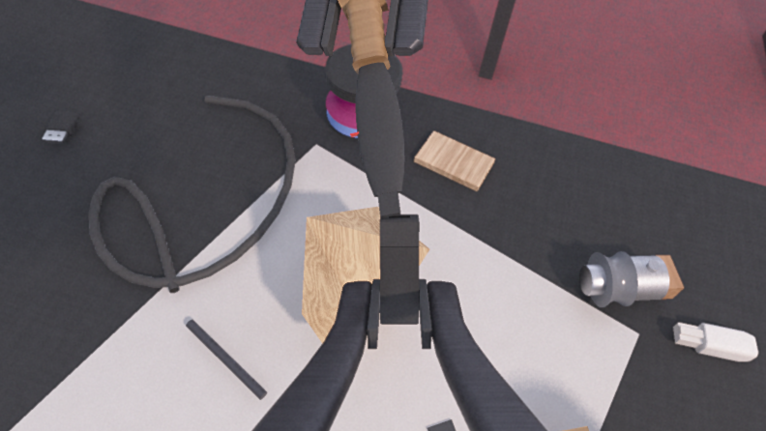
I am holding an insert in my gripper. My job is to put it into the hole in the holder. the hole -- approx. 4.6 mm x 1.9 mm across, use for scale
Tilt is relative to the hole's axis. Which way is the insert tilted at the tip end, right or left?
Right

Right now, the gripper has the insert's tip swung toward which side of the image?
Right

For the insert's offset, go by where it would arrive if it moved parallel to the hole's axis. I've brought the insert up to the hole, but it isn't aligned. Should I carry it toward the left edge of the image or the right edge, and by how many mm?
The right edge, 1.9 mm

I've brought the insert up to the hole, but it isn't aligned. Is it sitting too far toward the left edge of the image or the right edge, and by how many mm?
The left edge, 1.9 mm

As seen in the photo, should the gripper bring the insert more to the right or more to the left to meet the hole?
It should bring it more to the right.

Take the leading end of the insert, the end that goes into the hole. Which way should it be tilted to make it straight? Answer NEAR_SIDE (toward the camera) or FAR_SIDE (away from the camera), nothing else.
FAR_SIDE

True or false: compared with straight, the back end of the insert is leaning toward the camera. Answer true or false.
false

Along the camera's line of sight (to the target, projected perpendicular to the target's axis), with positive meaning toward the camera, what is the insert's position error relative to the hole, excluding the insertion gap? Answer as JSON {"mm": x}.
{"mm": 2.2}
